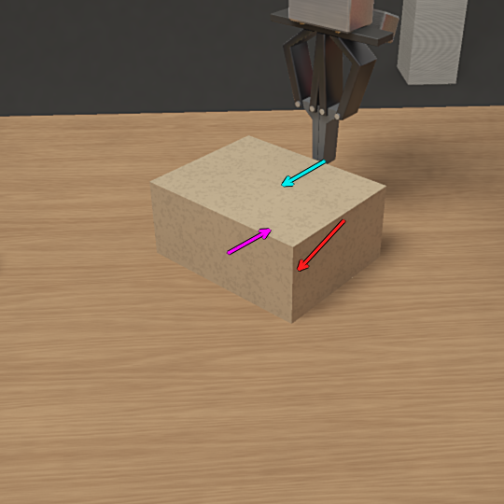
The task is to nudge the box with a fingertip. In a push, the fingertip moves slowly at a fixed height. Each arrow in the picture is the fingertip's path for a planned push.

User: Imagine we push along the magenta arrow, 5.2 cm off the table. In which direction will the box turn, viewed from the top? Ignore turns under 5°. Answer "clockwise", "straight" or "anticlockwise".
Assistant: anticlockwise
